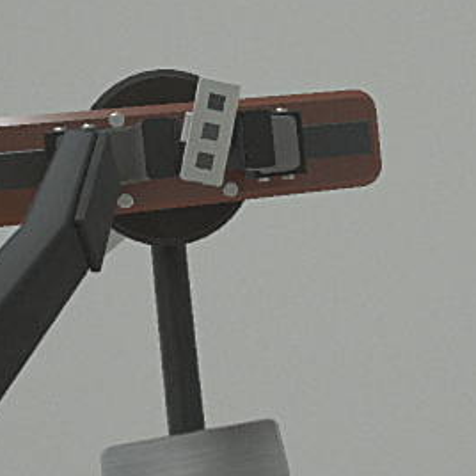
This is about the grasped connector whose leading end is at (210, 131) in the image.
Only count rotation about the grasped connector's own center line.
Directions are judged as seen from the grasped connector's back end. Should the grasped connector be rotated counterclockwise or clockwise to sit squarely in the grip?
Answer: Clockwise
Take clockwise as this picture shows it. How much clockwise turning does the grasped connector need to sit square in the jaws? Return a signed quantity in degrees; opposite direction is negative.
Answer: -17
